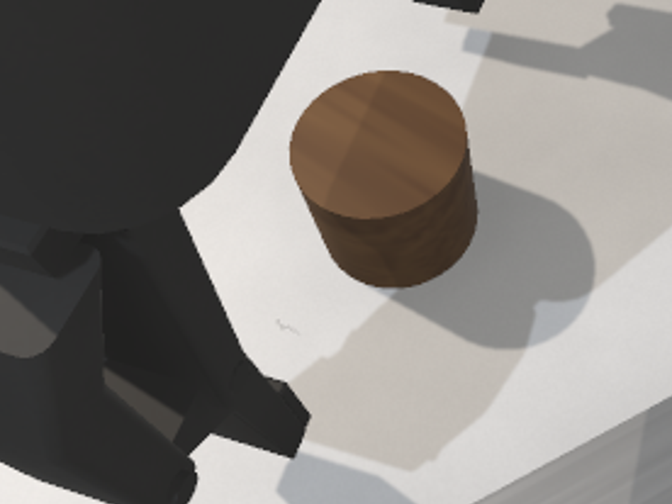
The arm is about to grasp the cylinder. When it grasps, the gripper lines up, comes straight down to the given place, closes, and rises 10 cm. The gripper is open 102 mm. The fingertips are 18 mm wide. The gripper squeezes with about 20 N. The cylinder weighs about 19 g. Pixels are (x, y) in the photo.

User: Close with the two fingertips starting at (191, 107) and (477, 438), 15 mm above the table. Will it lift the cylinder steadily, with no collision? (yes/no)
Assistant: no
